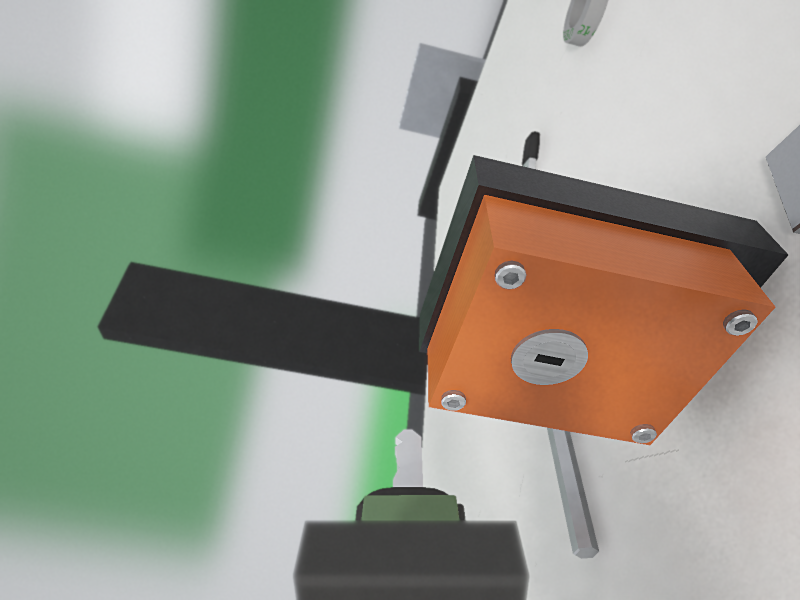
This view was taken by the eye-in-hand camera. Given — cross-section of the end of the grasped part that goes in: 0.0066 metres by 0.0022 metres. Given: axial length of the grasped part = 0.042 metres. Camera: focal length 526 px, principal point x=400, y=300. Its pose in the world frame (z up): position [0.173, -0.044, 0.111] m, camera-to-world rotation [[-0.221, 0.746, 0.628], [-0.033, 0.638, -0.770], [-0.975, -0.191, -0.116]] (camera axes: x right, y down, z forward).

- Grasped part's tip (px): x=407, y=432
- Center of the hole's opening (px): x=549, y=360
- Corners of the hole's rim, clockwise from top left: x=538, y=353, x=565, y=358, x=560, y=366, x=533, y=361
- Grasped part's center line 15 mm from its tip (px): x=408, y=475
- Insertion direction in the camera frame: [0.03, -0.64, 0.77]
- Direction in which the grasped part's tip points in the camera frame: [0.01, -0.41, 0.91]
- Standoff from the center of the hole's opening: 10 mm
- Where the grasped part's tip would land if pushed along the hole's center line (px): x=408, y=401
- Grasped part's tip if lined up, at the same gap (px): x=557, y=391

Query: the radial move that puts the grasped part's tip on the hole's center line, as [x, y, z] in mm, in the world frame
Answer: [-24.3, 0.0, -29.7]

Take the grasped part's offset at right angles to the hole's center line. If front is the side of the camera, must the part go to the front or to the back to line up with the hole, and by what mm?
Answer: To the front, 11 mm.

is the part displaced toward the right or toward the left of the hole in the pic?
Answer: toward the left

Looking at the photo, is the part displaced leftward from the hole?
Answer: Yes

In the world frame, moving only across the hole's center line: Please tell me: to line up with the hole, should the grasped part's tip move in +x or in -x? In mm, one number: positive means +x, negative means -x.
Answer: -24

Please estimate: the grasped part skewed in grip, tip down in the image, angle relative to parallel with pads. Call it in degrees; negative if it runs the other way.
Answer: 0

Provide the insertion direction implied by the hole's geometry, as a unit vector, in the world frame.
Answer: [0.00, -1.00, 0.00]

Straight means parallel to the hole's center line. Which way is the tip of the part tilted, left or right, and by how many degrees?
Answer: Left, 4 degrees

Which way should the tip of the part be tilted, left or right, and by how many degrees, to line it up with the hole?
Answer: Right, 4 degrees

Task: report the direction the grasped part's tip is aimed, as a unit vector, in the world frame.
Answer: [0.26, -0.96, -0.04]

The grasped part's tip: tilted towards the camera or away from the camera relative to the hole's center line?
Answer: Away

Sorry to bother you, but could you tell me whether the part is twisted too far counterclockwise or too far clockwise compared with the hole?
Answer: Counterclockwise

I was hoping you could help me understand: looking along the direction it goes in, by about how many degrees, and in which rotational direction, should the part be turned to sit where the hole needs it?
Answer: 14° clockwise
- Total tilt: 15°
